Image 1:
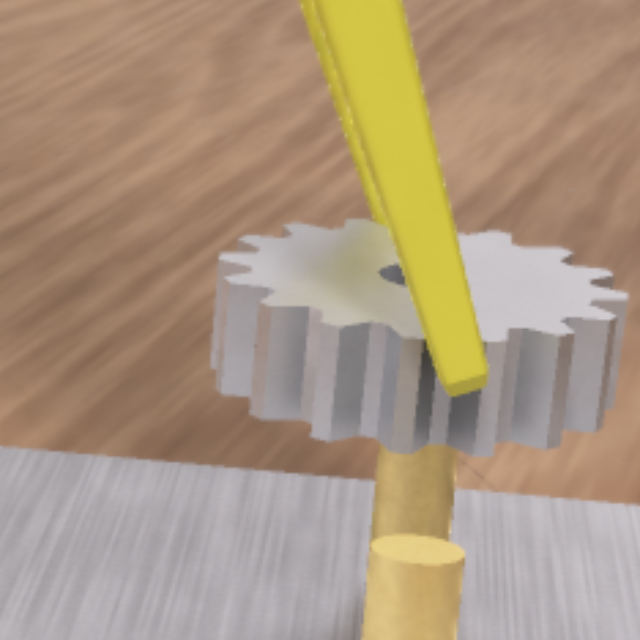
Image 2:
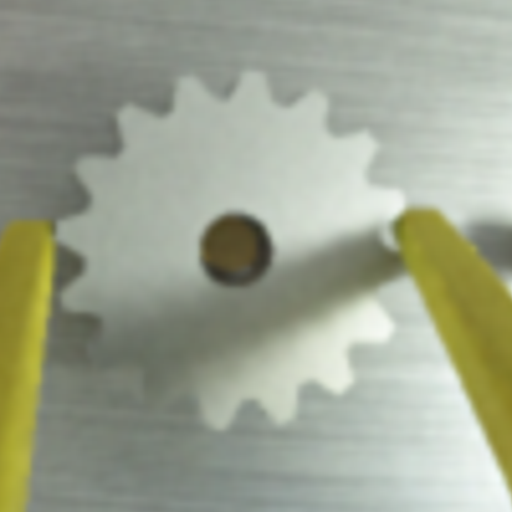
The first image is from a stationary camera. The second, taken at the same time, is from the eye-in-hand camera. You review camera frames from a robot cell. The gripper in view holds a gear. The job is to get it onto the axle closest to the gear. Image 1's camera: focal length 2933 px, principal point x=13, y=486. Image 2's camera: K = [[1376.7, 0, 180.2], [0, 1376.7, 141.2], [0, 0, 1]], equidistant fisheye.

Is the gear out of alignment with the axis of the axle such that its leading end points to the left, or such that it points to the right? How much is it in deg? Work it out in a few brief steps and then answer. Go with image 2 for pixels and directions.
Leading end at x=221, y=248
10 mm back along its center line: x=232, y=249
If it were straight, that would be at x=226, y=249
The difference has a component of 6.2 px to the right
At about 7.76 px/mm, that's 6.2 / 7.76 = 0.8 mm
Its back end leans asin(0.8 / 10) = 5° that way, so its leading end points to the left
So: left, 5°
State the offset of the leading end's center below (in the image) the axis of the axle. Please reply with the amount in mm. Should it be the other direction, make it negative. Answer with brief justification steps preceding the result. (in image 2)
Leading end at x=221, y=248, axle at x=233, y=237
Gap along the axis ≈ 2.0 mm
Pushed straight on, it lands at x=221, y=248
Its miss has a component of 11.1 px toward the bottom of the picture
Scale that way ≈ 7.28 px/mm
Offset = 11.1 / 7.28 = 1.5 mm
So: 1.5
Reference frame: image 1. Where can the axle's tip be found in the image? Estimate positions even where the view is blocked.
x=422, y=406
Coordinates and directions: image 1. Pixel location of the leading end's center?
x=410, y=385
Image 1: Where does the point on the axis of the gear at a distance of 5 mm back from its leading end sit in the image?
x=414, y=343
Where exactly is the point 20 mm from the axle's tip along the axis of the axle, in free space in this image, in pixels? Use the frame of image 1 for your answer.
x=440, y=234
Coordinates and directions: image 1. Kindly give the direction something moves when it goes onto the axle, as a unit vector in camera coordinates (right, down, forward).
[-0.06, 0.96, 0.29]
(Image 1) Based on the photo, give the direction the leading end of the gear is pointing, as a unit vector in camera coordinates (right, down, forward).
[-0.05, 0.93, 0.36]
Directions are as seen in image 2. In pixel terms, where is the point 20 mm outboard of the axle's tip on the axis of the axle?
x=244, y=238
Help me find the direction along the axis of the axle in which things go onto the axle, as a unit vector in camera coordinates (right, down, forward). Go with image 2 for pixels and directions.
[-0.03, 0.06, 1.00]
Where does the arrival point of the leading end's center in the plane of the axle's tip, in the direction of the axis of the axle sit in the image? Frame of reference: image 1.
x=408, y=401
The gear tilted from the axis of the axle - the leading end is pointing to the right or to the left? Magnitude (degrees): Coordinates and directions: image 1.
0°
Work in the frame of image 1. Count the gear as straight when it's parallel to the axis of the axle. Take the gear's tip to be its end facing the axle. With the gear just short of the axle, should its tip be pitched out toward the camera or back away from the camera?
Out toward the camera
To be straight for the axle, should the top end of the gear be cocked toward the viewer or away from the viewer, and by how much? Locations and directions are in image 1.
Away from the viewer, 5°
